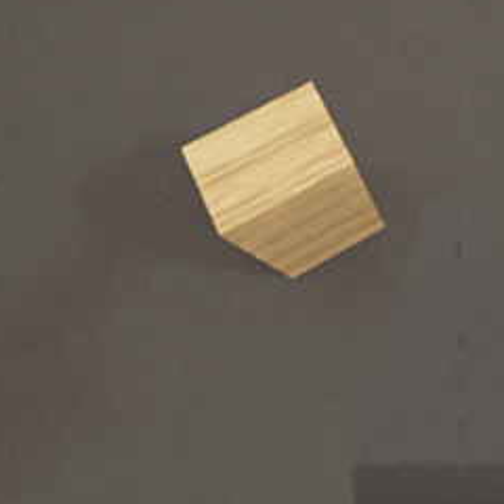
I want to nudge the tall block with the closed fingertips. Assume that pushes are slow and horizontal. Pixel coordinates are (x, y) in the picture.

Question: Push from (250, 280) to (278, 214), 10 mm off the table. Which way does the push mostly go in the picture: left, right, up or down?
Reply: up

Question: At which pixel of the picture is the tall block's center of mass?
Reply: (300, 194)

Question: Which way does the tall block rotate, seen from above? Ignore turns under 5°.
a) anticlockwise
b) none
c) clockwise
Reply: c
